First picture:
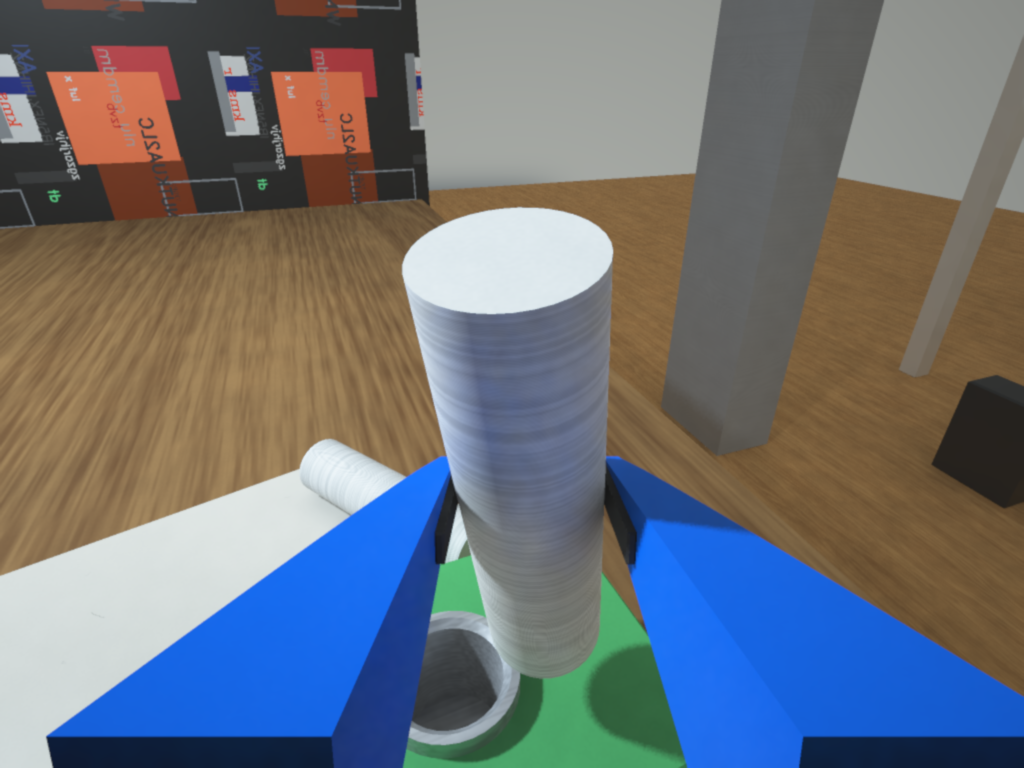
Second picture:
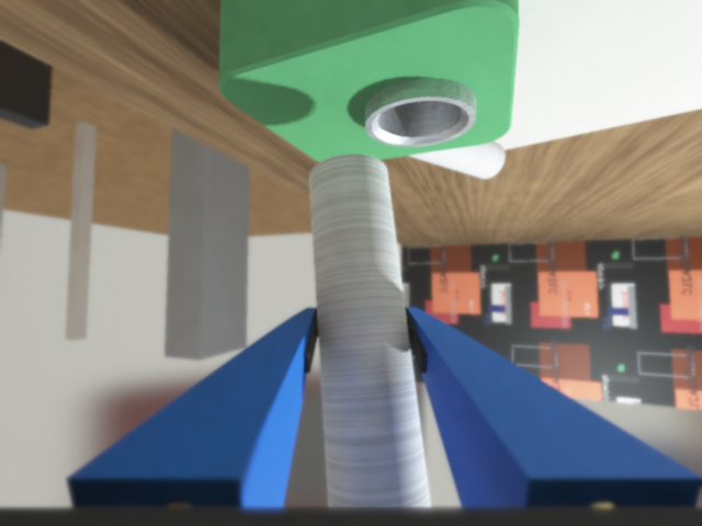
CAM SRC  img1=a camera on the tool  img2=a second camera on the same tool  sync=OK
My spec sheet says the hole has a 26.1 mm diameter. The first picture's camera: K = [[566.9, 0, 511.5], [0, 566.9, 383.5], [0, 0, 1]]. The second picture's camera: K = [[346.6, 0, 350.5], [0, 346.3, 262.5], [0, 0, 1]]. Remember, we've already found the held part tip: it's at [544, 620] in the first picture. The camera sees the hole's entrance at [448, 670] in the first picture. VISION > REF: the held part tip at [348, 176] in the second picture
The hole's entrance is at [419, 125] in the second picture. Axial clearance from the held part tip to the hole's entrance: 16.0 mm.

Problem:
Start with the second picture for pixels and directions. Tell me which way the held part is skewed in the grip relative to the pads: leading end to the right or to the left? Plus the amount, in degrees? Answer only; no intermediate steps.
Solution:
Left, 5°
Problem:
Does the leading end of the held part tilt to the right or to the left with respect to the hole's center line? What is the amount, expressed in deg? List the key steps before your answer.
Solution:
Leading end at [348, 176]
50 mm back along its center line: [363, 337]
If it were straight, that would be at [348, 336]
The difference has a component of 18.2 px to the right
At about 3.42 px/mm, that's 18.2 / 3.42 = 5.3 mm
Its tail end leans asin(5.3 / 50) = 6° that way, so its leading end points to the left
Final answer: Left, 6°
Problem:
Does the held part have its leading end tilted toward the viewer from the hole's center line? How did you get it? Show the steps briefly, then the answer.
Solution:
If it were straight, the held part would be seen about 73° from end-on
It's seen about 60° from end-on
Its tail end leans 73 - 60 = 13° toward the viewer, so its leading end points away from the viewer
Final answer: No
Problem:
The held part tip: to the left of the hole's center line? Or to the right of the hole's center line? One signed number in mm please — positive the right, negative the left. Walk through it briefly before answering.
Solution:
Leading end at [348, 176], hole at [419, 125]
Gap along the axis ≈ 16.0 mm
Pushed straight in, it lands at [348, 127]
Its miss has a component of 70.7 px to the left
Scale that way ≈ 3.17 px/mm
Offset = 70.7 / 3.17 = 22.3 mm
Final answer: -22.3
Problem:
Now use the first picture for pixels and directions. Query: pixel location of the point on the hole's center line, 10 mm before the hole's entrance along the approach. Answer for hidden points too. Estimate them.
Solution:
[446, 642]
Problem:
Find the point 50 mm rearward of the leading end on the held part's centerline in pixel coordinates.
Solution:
[529, 480]
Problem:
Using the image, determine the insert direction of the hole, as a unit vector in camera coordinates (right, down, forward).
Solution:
[0.00, 0.87, 0.48]
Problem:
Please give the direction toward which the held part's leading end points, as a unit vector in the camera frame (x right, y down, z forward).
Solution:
[0.09, 0.75, 0.66]
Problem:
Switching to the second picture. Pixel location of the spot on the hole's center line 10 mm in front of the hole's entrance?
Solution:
[419, 156]
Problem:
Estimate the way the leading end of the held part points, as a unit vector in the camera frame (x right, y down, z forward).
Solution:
[-0.09, -0.96, 0.28]
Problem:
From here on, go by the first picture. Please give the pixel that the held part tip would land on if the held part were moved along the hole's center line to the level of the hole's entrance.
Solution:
[542, 666]
